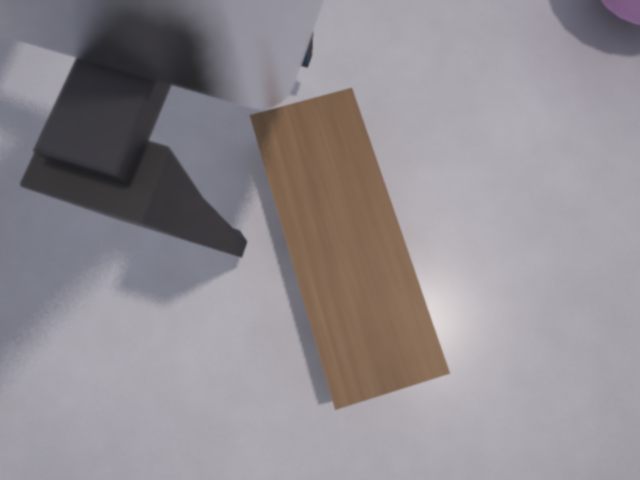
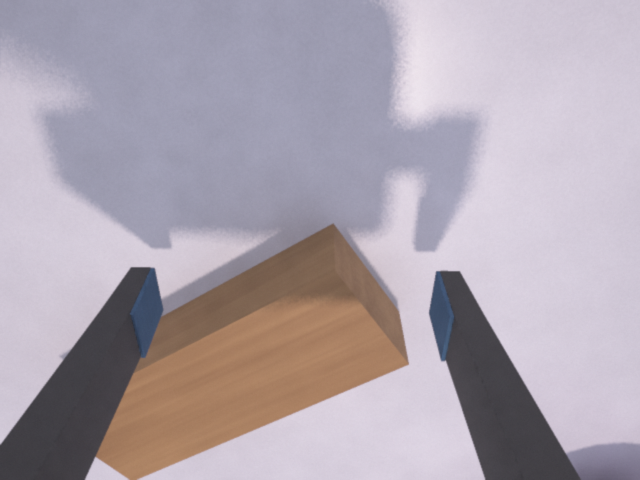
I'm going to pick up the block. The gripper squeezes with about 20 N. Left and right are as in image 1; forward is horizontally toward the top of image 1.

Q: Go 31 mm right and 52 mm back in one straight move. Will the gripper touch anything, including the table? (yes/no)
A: yes
